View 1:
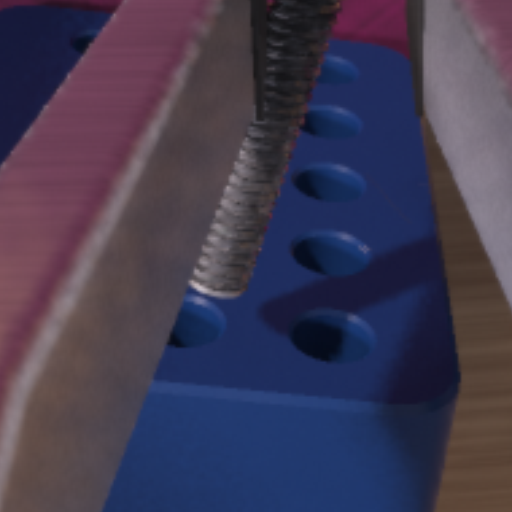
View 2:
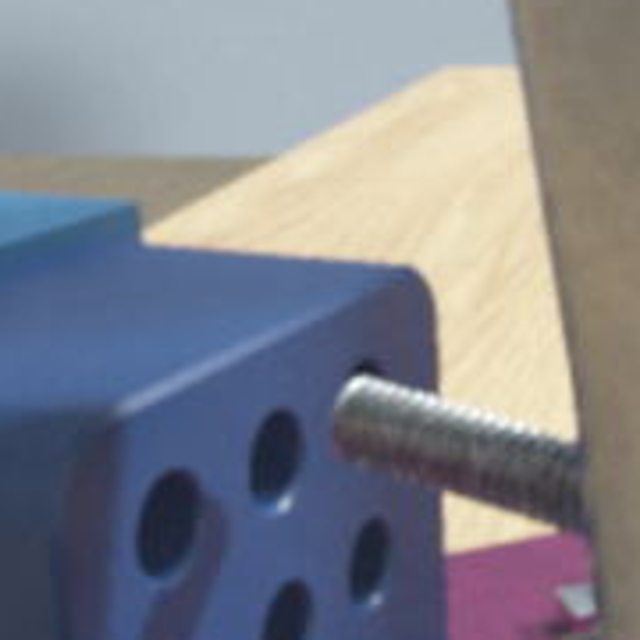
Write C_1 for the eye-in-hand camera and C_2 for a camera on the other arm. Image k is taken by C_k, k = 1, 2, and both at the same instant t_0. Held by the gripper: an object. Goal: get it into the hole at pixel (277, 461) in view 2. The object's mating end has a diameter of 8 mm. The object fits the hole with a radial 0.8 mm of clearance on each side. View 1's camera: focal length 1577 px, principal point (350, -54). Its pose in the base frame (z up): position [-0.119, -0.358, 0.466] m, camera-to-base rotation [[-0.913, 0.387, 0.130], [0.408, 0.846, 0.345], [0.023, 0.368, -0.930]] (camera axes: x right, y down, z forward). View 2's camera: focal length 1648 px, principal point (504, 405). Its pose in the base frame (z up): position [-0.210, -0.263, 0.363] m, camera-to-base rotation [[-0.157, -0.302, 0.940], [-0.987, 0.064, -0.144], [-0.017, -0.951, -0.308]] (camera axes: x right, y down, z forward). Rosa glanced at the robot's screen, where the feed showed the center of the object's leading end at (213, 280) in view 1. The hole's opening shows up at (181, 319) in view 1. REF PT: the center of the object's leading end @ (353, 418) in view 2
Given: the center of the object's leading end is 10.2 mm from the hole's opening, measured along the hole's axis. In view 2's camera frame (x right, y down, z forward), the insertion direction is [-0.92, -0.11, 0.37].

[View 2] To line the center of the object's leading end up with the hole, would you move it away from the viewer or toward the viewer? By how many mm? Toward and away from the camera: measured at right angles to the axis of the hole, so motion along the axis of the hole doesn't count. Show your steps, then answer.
View 2: leading end at (353, 418), hole at (277, 461)
View 1: leading end at (213, 280), hole at (181, 319)
Let g be the gap along the axis, d the offset away from view 2's camera, and s the offset downward in view 2
s ≈ -4.9 mm
In view 2 it looks 6.2 mm out along the axis: 0.87 g + 0.49 d + 0.01 s = 6.2
In view 1 it looks 3.1 mm across the axis (right is positive): -0.93 d + 0.38 s = 3.1
Solving: g = 10.2 mm, d = -5.3 mm
Answer: Away, 5.3 mm
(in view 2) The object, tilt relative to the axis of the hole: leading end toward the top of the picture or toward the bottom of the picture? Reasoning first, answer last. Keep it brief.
Leading end at (353, 418)
20 mm back along its center line: (539, 476)
If it were straight, that would be at (559, 443)
The difference has a component of 35.2 px toward the bottom of the picture
At about 11.68 px/mm, that's 35.2 / 11.68 = 3.0 mm
Its tail end leans asin(3.0 / 20) = 9° that way, so its leading end points toward the top of the picture
Answer: Up
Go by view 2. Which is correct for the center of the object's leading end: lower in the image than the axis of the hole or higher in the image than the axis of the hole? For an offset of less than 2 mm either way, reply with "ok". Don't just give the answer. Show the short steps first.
Leading end at (353, 418), hole at (277, 461)
Gap along the axis ≈ 10.2 mm
Pushed straight in, it lands at (256, 406)
Its miss has a component of 51.7 px toward the top of the picture
Scale that way ≈ 10.57 px/mm
Offset = 51.7 / 10.57 = 4.9 mm
Answer: Higher
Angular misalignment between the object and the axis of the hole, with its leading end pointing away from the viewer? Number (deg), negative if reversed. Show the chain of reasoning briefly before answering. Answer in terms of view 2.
If it were straight, the object would be seen about 63° from end-on
It's seen about 56° from end-on
Its tail end leans 63 - 56 = 7° toward the viewer, so its leading end points away from the viewer
Answer: 7
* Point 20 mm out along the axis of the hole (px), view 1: (198, 172)
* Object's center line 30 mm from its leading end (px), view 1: (293, 39)
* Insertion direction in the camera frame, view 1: [-0.14, 0.92, 0.36]
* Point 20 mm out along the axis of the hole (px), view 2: (467, 487)
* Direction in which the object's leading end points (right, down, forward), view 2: [-0.84, -0.24, 0.49]
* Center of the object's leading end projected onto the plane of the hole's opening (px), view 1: (204, 356)
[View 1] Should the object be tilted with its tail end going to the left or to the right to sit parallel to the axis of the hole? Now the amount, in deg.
Left, 10 deg
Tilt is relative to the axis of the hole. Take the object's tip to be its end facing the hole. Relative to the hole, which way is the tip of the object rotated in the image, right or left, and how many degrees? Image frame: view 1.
Left, 10 degrees
